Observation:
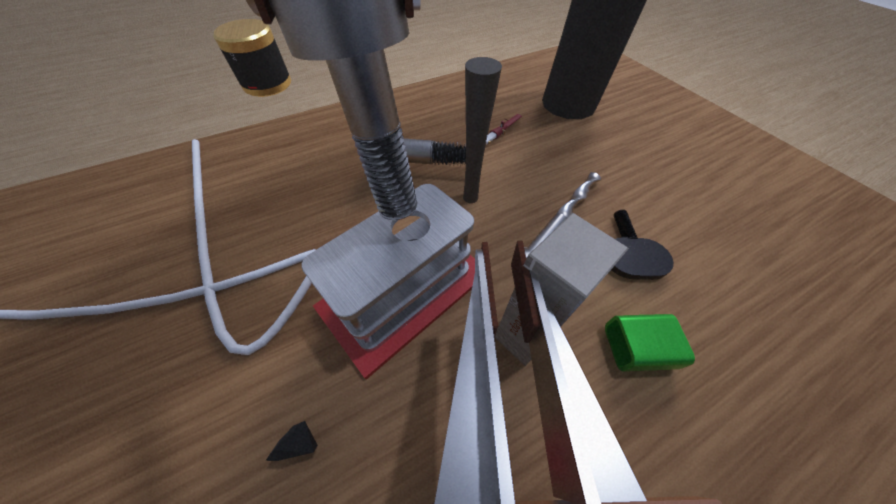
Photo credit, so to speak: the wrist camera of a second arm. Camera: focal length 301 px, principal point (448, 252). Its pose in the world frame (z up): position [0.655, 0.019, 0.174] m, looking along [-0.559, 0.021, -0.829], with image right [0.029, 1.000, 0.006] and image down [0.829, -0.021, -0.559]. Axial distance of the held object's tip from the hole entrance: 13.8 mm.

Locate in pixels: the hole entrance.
(410, 225)
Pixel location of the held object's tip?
(398, 207)
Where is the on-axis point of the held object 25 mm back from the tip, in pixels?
(385, 162)
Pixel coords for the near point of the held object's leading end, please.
(399, 219)
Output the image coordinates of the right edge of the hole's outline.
(430, 221)
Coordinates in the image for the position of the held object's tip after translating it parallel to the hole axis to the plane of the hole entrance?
(401, 225)
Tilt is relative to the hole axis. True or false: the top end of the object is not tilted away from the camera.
False
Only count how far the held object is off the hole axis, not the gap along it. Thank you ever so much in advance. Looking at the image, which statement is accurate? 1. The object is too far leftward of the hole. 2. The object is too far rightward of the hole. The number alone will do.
1
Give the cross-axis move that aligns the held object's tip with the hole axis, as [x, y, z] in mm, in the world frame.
[-0.3, 4.6, 0.0]
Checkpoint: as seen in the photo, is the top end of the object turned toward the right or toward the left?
left
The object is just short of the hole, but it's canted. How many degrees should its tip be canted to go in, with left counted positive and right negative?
+4°
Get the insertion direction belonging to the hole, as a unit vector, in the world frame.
[0.00, 0.00, -1.00]
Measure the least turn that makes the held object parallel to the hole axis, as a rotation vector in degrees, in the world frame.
[-6, 8, 0]
